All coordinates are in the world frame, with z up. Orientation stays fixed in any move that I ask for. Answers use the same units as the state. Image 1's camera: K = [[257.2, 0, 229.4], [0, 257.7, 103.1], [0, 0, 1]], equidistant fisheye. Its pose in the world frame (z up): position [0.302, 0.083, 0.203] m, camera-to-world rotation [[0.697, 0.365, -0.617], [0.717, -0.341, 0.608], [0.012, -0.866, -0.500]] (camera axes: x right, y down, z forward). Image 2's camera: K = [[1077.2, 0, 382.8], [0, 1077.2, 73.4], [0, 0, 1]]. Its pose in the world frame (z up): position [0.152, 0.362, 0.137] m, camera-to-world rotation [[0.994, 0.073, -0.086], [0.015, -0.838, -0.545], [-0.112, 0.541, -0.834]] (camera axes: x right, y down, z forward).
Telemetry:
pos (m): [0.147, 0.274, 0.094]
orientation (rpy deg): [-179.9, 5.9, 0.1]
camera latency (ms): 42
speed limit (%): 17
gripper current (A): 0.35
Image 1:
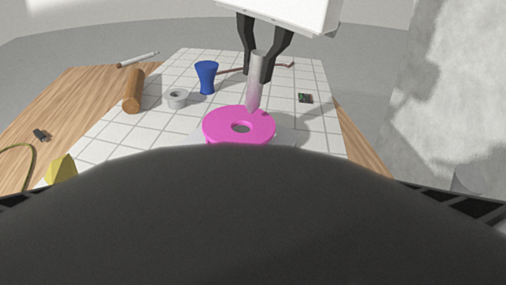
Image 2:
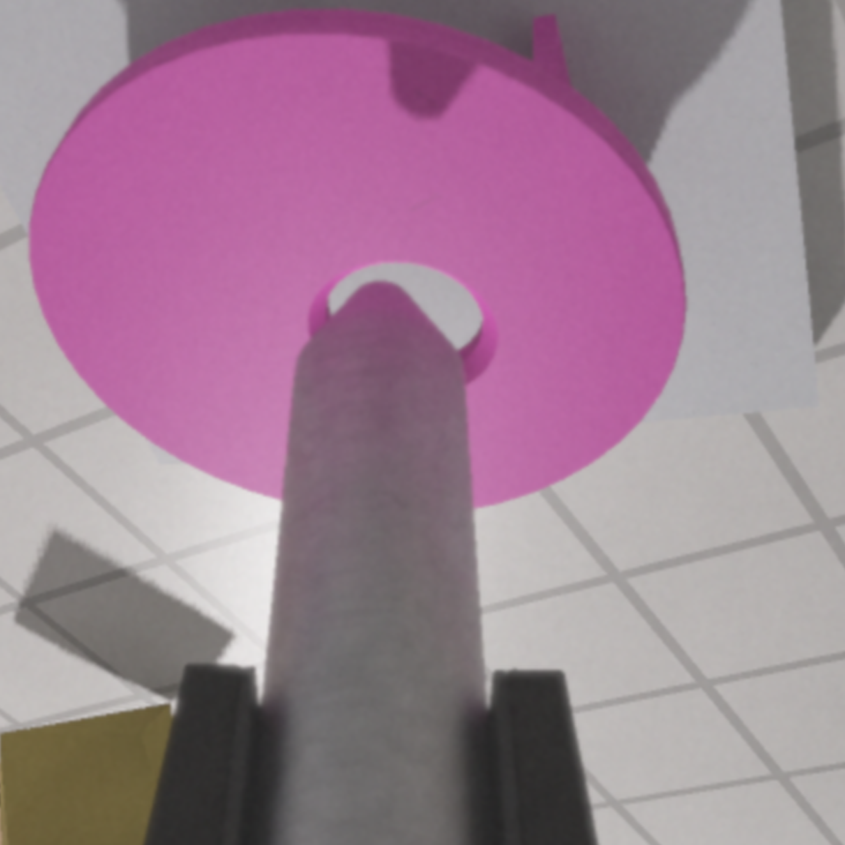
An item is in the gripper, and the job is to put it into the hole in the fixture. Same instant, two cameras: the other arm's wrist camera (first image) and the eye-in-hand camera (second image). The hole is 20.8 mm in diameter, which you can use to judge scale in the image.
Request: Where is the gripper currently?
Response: [0.147, 0.274, 0.094]
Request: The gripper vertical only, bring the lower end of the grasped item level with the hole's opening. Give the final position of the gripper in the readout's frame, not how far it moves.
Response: [0.147, 0.274, 0.083]
